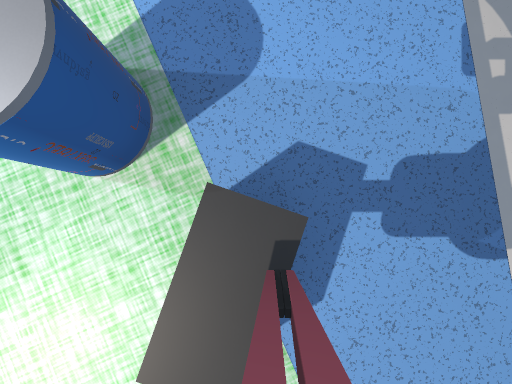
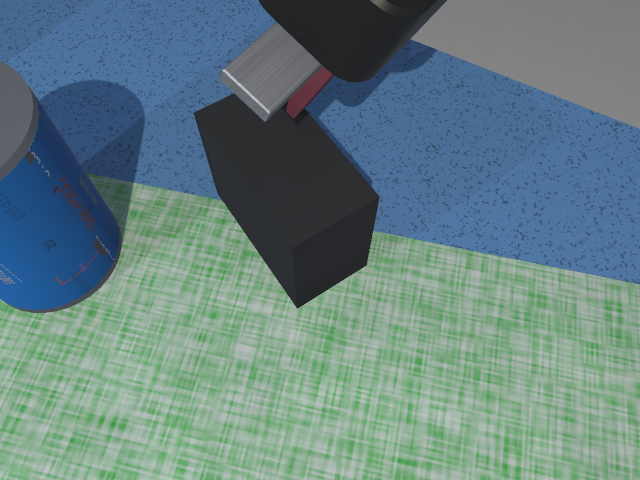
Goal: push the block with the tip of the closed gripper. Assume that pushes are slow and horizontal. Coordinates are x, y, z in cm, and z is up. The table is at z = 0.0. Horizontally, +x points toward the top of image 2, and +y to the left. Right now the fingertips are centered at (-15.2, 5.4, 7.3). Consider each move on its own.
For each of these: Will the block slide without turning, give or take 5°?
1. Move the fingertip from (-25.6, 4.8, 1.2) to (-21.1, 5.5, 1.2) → Yes
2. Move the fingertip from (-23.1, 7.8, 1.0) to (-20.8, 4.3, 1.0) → No
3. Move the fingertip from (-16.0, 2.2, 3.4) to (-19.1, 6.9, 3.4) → No
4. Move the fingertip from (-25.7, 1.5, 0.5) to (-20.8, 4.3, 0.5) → Yes
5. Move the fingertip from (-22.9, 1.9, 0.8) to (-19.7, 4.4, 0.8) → Yes
